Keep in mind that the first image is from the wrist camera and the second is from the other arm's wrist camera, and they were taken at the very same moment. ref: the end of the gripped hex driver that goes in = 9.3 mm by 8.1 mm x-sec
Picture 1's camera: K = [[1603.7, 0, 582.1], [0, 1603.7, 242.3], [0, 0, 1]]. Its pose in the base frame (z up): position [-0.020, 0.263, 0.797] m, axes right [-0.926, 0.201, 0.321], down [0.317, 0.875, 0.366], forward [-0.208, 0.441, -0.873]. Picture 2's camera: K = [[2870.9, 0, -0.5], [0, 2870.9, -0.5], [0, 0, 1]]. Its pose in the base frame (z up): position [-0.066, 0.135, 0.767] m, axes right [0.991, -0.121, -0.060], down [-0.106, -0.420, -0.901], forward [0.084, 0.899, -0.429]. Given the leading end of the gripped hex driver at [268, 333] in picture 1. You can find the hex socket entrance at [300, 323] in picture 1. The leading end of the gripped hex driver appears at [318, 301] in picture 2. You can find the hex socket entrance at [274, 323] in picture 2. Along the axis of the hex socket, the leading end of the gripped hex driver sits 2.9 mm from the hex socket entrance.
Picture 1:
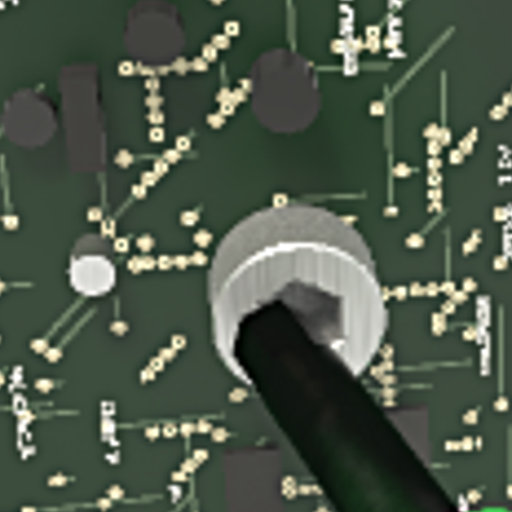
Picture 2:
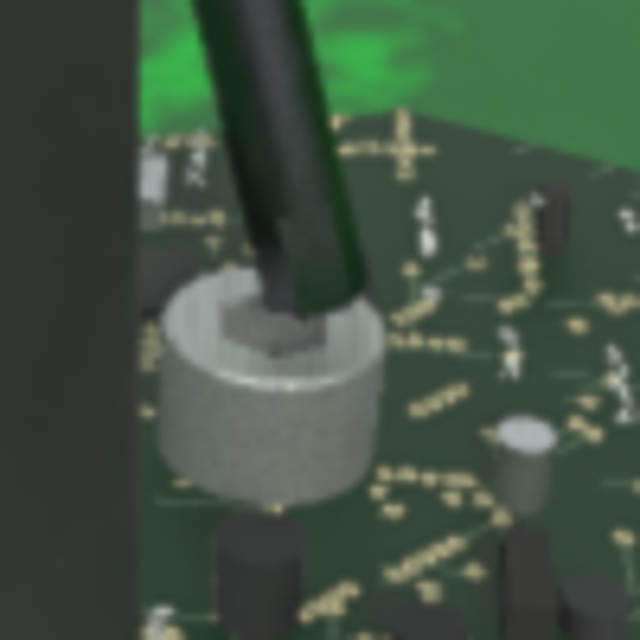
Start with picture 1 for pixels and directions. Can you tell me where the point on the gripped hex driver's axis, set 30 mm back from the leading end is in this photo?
[382, 491]
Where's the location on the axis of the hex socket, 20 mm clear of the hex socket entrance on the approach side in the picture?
[316, 408]
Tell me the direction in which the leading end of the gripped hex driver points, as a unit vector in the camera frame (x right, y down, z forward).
[-0.50, -0.46, 0.73]
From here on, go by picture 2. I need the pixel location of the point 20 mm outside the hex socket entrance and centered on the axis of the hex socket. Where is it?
[291, 118]
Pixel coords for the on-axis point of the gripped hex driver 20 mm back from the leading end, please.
[266, 85]
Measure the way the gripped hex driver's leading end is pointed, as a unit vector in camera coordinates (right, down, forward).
[0.25, 0.93, 0.27]
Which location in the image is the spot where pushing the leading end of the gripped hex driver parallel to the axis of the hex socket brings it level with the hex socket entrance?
[316, 329]
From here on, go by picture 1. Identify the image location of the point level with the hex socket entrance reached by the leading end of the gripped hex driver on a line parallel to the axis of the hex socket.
[267, 322]
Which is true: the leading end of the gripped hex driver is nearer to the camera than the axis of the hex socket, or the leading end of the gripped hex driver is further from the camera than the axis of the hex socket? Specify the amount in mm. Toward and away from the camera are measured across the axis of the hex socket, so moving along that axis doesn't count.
nearer, 1 mm
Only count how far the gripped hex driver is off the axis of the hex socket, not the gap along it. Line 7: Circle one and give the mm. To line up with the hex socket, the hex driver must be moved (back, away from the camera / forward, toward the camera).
Back, away from the camera, 1 mm
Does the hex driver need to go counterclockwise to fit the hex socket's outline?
Yes
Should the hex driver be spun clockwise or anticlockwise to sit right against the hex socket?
anticlockwise
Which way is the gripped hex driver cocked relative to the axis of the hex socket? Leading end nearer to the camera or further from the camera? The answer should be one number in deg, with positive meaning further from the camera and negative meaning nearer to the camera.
-10
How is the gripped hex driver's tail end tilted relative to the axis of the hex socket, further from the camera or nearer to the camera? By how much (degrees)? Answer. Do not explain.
further, 10°
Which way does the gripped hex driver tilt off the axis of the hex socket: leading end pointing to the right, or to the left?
left
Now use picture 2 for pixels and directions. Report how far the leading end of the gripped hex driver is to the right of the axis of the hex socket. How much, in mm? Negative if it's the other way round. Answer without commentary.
4
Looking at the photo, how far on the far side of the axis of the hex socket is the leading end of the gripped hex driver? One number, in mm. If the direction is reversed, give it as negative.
0
